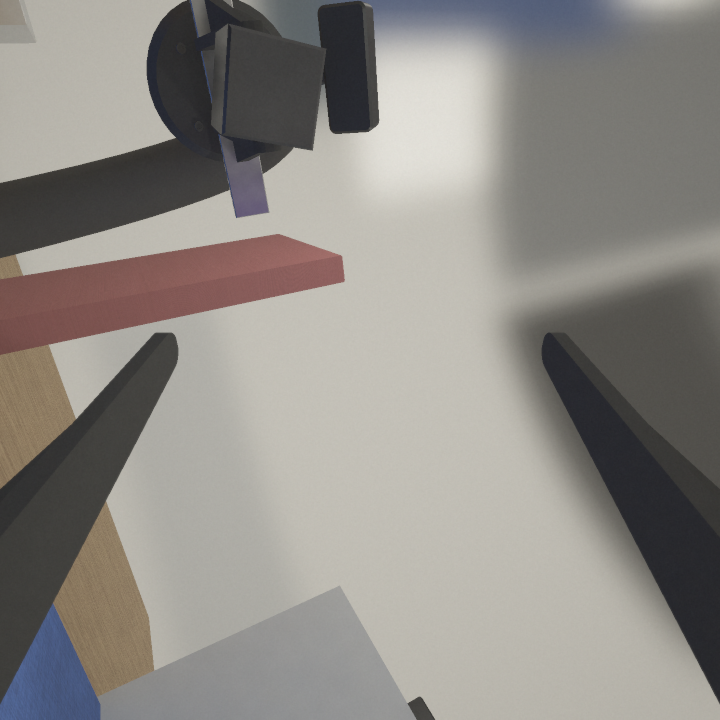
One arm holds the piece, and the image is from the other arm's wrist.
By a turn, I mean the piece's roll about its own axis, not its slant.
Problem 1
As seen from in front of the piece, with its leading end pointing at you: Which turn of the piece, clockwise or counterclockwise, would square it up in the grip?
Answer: Counterclockwise
